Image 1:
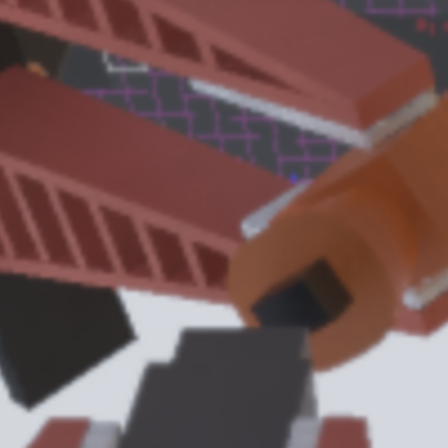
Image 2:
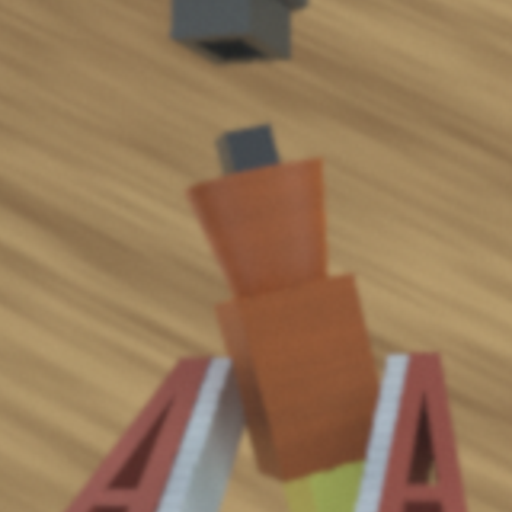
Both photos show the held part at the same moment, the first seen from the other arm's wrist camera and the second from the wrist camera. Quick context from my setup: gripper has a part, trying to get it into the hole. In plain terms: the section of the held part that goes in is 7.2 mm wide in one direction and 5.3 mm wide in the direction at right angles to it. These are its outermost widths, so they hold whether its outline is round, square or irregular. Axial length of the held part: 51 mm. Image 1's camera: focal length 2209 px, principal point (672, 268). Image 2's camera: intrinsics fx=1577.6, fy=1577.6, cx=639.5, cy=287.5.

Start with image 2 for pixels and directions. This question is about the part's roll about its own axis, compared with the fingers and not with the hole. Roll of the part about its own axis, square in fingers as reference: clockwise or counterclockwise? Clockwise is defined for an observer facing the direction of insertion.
clockwise

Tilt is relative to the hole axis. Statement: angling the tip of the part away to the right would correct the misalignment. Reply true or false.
true

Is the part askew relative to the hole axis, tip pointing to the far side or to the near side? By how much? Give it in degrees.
near side, 8°

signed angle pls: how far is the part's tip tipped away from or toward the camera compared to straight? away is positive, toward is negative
-8°

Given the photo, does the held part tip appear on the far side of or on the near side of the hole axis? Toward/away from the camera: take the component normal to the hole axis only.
far side

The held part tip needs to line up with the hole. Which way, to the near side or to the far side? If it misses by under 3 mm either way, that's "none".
none

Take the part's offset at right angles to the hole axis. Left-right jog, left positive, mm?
1.2 mm

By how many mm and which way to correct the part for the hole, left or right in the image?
1.2 mm left

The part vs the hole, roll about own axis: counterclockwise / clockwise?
clockwise
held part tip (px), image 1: (290, 315)
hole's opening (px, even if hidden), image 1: (250, 370)
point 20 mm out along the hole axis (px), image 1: (282, 250)
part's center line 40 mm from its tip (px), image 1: (431, 168)
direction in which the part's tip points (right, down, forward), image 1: [-0.24, 0.39, -0.89]
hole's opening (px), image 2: (232, 49)
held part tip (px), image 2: (241, 131)
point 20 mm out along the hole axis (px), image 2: (229, 222)
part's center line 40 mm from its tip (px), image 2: (326, 466)
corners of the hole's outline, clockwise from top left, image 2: (194, 42), (240, 38), (268, 57), (224, 60)
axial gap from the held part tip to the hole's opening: 9.0 mm
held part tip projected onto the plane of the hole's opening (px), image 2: (243, 55)
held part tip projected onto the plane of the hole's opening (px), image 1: (276, 371)
